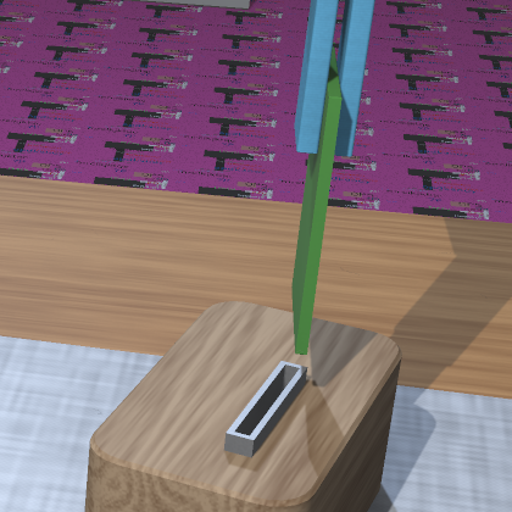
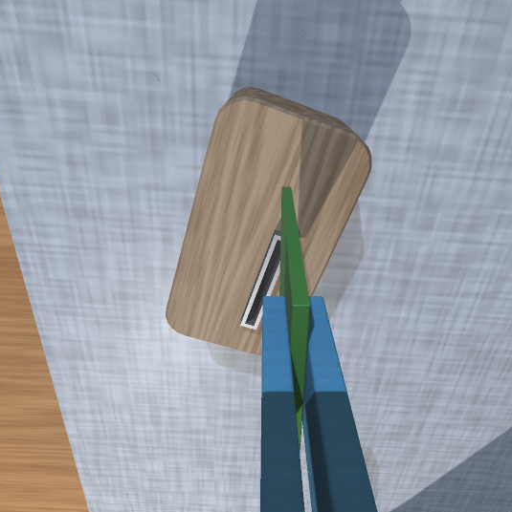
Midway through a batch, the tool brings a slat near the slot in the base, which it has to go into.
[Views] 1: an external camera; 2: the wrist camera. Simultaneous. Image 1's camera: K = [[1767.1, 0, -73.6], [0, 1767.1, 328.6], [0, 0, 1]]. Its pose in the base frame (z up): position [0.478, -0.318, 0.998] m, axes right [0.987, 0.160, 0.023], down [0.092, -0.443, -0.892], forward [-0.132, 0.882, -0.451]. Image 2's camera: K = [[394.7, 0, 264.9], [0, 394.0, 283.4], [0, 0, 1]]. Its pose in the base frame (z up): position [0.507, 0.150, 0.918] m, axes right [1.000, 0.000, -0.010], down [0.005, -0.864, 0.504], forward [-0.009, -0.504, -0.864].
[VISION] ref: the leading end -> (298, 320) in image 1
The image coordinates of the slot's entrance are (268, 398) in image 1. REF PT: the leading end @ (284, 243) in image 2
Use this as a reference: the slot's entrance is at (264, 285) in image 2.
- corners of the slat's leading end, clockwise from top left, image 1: (291, 288), (302, 288), (307, 355), (295, 354)
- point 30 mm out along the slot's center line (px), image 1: (282, 289)
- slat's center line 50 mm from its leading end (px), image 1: (323, 135)
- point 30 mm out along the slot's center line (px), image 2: (263, 333)
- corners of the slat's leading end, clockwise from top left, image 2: (281, 186), (291, 186), (287, 293), (279, 293)
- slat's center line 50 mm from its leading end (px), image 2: (292, 336)
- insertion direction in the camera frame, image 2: [0.01, -0.50, 0.86]
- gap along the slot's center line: 11.2 mm
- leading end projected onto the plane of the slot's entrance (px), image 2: (283, 230)
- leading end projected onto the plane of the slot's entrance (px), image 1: (293, 359)

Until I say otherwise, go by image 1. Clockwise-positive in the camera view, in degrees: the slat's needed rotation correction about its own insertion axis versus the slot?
19°

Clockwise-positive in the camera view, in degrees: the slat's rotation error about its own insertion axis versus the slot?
-19°

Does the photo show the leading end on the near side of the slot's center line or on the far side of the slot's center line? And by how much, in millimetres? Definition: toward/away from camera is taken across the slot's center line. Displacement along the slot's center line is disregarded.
far side, 23.2 mm
